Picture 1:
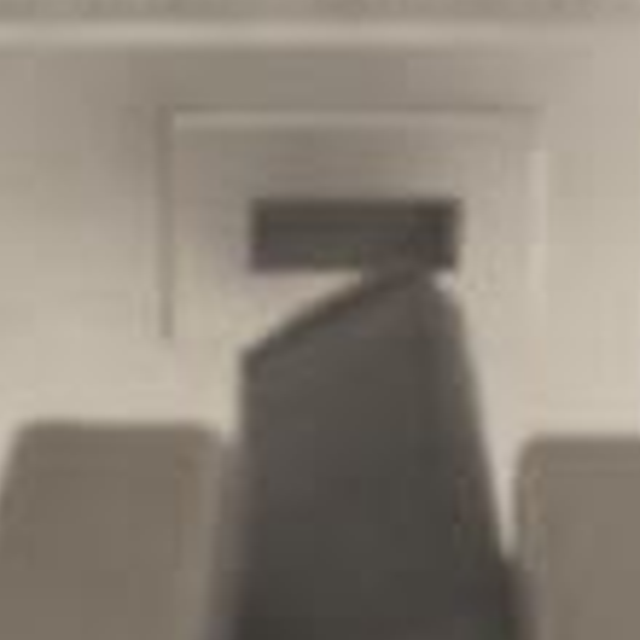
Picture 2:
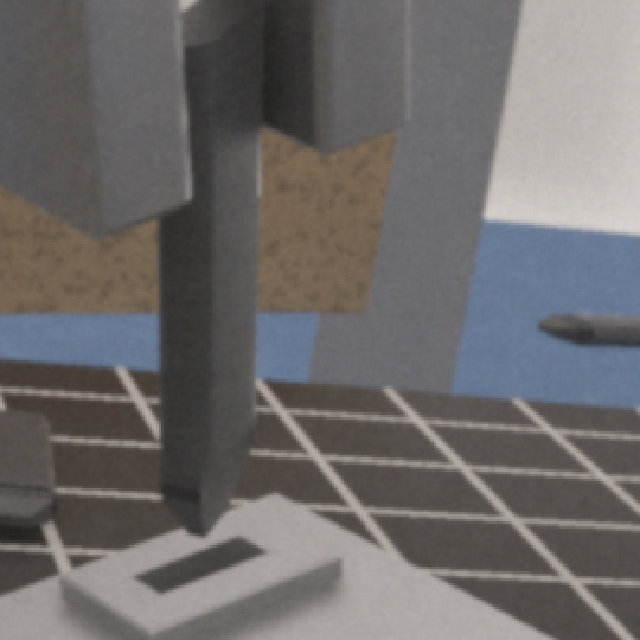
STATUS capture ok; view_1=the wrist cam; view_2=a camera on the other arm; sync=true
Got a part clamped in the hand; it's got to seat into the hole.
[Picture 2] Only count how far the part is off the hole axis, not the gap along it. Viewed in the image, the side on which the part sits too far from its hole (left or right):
Right
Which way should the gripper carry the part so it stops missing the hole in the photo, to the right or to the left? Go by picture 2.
It should carry it to the left.
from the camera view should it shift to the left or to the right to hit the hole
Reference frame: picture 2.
to the left
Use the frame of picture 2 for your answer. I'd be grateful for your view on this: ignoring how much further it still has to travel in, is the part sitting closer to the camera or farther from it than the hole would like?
closer
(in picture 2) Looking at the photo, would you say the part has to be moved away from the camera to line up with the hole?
Yes
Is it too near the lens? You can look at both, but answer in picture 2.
Yes
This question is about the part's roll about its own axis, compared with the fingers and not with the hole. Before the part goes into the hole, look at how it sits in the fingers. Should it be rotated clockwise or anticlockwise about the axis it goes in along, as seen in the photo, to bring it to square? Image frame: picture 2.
It should be rotated clockwise.
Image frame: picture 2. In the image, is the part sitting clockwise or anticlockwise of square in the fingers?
anticlockwise
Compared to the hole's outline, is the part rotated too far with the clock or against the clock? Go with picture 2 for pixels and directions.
against
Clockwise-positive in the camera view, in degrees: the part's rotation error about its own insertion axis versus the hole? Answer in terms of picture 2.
-29°
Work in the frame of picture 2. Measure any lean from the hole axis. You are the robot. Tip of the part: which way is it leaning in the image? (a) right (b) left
b
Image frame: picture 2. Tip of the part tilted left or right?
Left
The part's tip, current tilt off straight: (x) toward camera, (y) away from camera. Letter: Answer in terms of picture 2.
y
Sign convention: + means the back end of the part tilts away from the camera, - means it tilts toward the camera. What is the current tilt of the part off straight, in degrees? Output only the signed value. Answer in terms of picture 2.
-6
